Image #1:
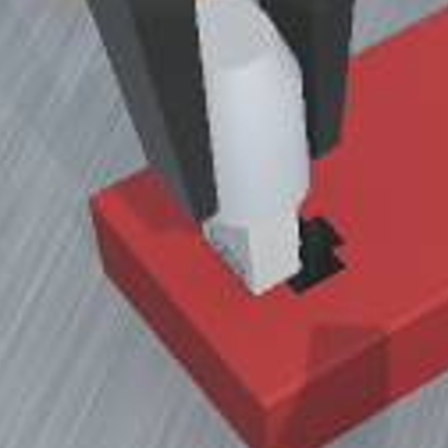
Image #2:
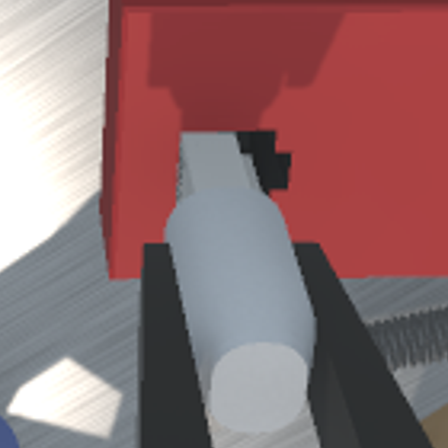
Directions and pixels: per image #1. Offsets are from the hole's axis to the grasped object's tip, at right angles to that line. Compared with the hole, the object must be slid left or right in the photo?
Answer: Right
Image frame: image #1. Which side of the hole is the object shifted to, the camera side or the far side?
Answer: The camera side, 1 mm.
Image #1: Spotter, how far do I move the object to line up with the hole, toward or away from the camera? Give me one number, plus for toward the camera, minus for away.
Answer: -1 mm
